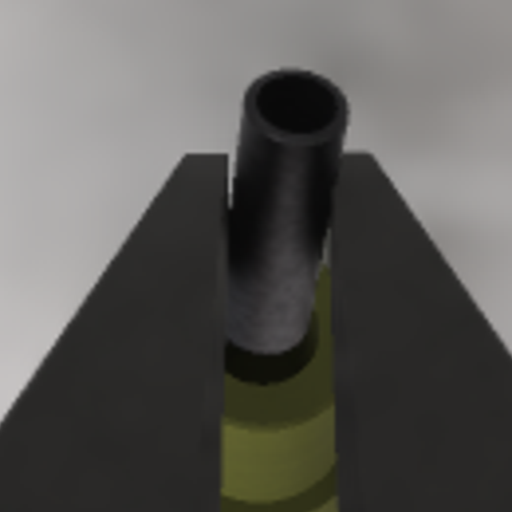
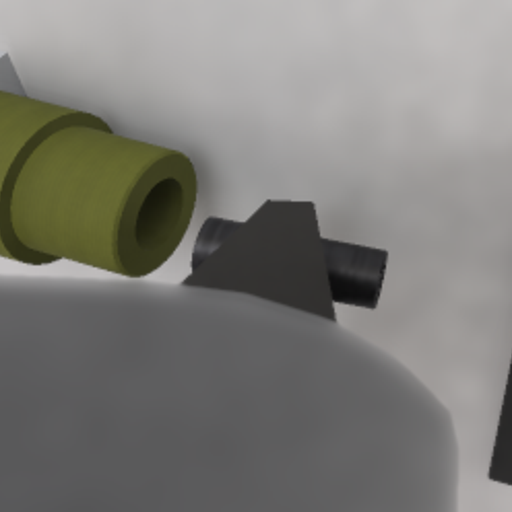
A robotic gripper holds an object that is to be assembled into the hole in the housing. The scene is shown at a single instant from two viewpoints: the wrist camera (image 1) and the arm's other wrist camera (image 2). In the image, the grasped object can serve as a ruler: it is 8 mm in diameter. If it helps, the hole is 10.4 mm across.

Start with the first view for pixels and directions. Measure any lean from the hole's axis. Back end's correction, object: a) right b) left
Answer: b
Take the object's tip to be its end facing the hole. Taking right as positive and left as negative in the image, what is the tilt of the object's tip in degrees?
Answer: -4°
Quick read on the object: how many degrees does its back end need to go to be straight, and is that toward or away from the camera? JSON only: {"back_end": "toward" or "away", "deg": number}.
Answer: {"back_end": "toward", "deg": 8}
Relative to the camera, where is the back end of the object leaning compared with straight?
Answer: Away from the camera
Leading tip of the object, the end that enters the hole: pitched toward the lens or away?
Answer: Toward the lens
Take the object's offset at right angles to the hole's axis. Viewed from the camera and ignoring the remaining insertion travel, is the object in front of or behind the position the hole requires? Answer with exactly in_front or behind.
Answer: in_front
